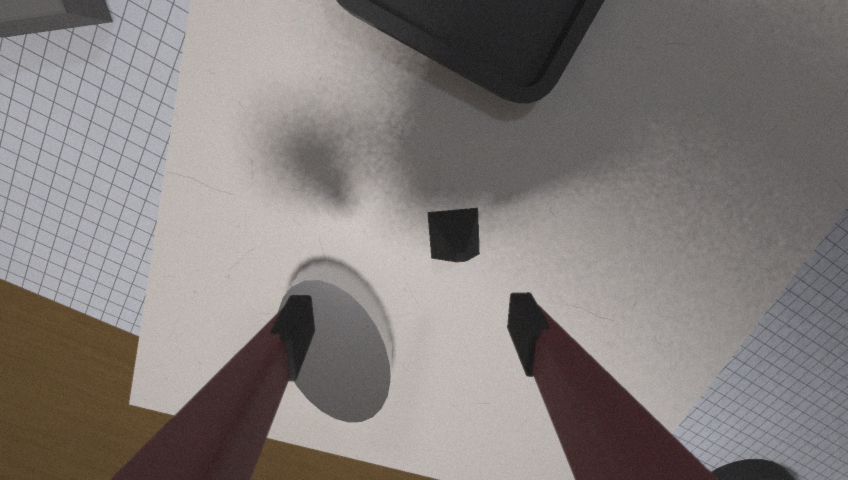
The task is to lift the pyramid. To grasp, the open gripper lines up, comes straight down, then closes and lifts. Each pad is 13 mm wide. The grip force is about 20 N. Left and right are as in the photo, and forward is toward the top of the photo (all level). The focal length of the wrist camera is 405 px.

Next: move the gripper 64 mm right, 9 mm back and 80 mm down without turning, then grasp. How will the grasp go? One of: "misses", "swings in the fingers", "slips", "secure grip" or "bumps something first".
bumps something first
